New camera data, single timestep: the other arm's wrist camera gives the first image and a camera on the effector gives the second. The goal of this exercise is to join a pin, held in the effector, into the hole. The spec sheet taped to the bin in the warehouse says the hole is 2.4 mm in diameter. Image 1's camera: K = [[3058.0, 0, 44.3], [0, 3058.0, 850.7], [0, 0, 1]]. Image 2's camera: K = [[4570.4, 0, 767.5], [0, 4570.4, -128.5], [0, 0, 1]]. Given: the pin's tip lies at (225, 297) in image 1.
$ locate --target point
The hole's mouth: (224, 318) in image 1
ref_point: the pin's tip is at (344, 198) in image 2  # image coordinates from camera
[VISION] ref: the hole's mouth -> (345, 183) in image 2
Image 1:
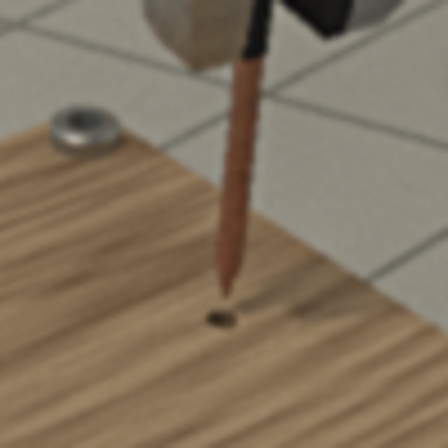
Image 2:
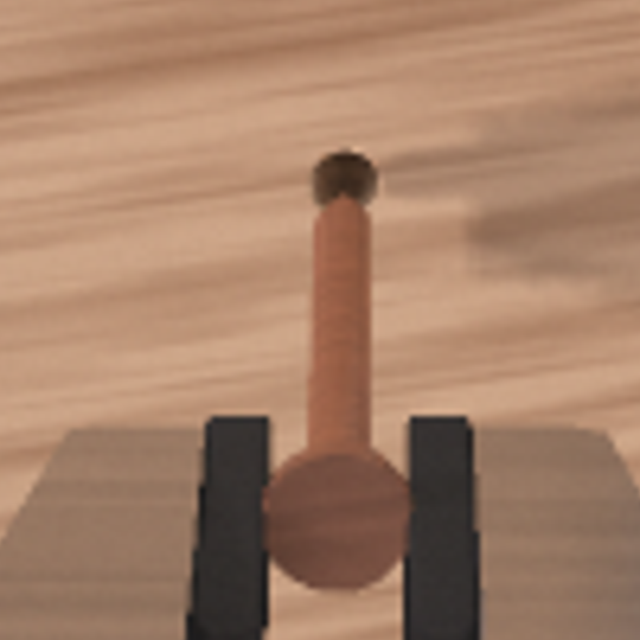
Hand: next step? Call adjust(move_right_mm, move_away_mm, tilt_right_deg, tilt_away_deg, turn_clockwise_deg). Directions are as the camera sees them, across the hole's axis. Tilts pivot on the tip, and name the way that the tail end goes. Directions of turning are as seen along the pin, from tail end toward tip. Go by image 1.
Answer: adjust(0.1, 0.0, 0, 0, 0)
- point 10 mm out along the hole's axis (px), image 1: (236, 195)
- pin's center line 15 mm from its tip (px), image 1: (244, 108)
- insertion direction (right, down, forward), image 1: [-0.05, 0.73, 0.68]
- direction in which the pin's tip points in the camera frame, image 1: [-0.05, 0.73, 0.68]
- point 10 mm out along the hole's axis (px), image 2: (343, 281)
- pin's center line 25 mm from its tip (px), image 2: (338, 472)
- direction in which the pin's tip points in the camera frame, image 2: [-0.08, -0.27, 0.96]
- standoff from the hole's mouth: 0.0017 m
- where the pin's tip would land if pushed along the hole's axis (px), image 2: (344, 182)
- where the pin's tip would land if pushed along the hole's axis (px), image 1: (223, 317)
